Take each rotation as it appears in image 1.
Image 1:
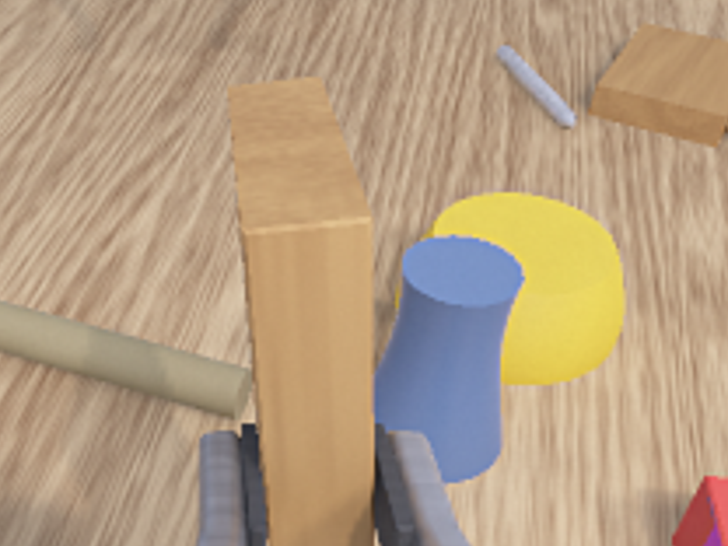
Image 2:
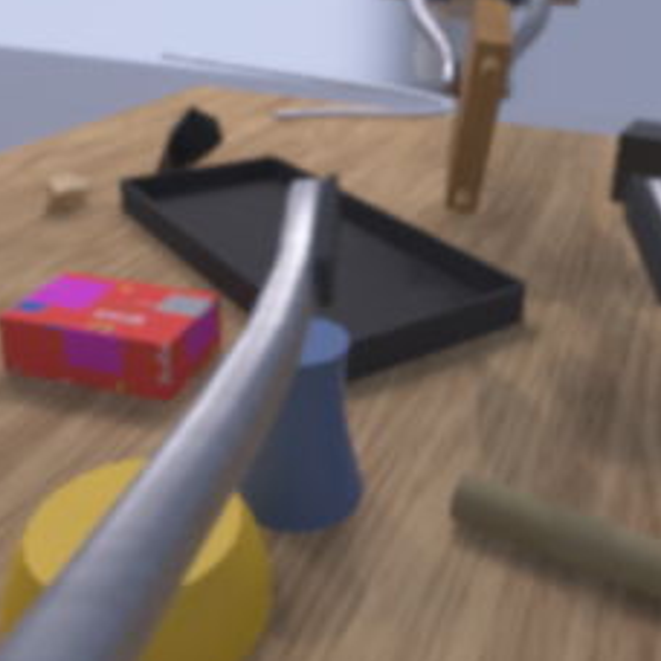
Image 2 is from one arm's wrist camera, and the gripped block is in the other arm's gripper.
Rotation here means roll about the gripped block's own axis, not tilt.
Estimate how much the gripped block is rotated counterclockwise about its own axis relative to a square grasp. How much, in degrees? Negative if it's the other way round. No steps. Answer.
6
